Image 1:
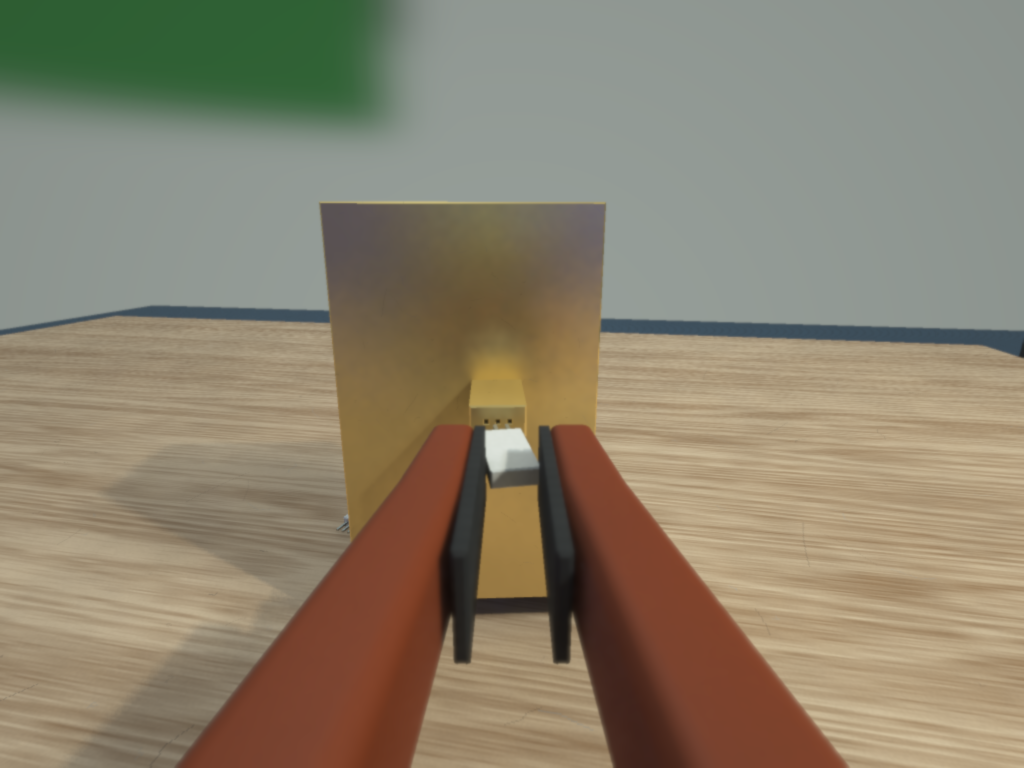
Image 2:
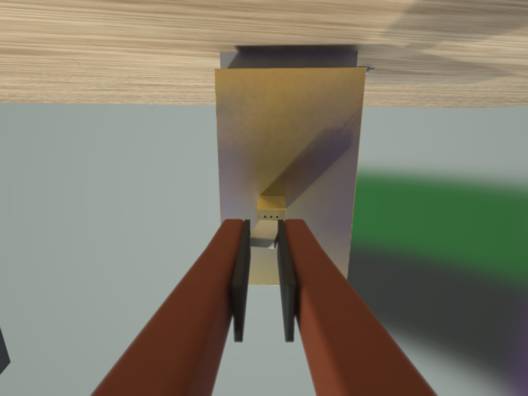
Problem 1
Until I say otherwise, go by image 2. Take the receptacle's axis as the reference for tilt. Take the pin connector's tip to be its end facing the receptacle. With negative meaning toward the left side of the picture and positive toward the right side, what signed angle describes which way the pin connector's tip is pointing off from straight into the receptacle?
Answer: +8°

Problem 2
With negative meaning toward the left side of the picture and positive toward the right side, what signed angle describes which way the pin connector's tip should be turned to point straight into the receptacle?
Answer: -8°

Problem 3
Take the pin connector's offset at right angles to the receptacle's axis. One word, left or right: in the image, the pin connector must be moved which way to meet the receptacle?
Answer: left
